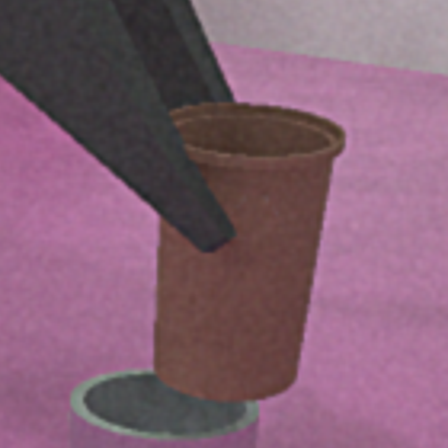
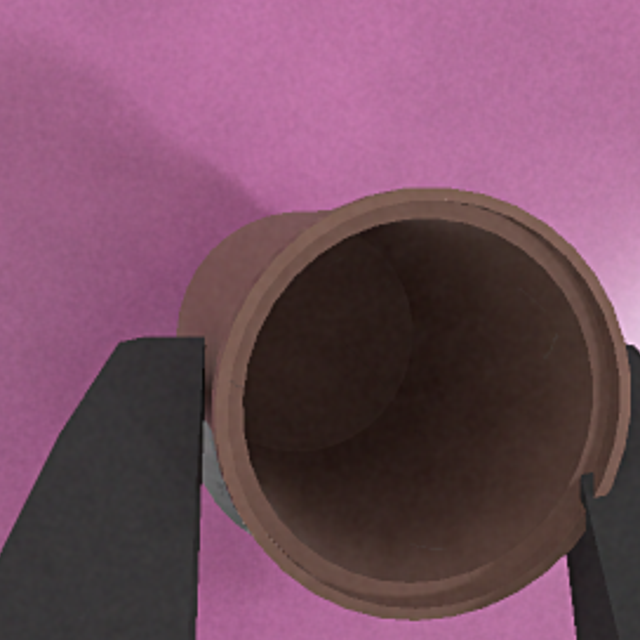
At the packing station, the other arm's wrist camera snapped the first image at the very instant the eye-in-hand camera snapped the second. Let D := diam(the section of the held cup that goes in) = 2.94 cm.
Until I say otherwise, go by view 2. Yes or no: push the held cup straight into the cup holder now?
No. Swing the held cup's back end 6 degrees left and 2 degrees down in the image, pivoting on its tip. Move the held cup 6.0 mm right and 10.6 mm down in the image. Then guide it straight in.
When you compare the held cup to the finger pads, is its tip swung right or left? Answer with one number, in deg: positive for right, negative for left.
-11
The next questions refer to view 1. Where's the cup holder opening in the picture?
(164, 402)
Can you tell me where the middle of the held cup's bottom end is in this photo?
(224, 368)
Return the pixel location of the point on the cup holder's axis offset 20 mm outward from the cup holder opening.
(170, 309)
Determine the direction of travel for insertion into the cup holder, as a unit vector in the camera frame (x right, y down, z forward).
[-0.01, 0.90, 0.43]
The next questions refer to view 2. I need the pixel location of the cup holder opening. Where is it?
(340, 409)
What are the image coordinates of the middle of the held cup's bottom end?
(300, 335)
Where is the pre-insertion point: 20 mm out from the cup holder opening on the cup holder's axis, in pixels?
(367, 448)
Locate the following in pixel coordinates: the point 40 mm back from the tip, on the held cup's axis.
(397, 388)
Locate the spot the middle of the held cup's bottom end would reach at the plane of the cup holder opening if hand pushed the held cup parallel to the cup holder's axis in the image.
(293, 327)
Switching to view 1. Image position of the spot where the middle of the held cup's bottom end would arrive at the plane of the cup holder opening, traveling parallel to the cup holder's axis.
(221, 400)
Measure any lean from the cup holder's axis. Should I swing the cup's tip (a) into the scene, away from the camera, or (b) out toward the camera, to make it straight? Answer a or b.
b
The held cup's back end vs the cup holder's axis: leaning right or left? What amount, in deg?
right, 1 degree
